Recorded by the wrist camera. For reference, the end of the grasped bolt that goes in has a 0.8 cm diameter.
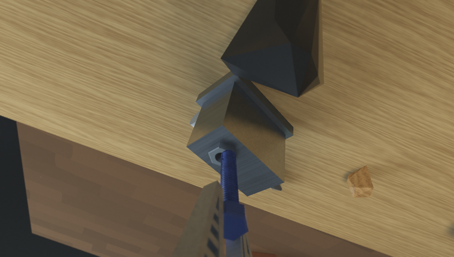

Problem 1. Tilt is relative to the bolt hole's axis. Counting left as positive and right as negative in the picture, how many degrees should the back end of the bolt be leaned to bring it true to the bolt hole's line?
7°

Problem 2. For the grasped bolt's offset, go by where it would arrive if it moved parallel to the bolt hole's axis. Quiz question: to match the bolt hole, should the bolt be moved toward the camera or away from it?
Away from it

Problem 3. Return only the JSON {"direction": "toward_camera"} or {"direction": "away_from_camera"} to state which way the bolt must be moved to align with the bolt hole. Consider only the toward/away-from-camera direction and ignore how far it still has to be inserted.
{"direction": "away_from_camera"}

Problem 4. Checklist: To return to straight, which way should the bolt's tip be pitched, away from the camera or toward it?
The tip should be pitched 18° toward the camera.

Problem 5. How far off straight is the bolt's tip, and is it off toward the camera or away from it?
18°, away from the camera

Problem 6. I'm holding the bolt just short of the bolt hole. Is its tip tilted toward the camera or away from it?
Away from the camera.

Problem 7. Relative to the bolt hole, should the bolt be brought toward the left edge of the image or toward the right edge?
It should be brought toward the left edge.

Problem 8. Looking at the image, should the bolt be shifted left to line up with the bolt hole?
Yes
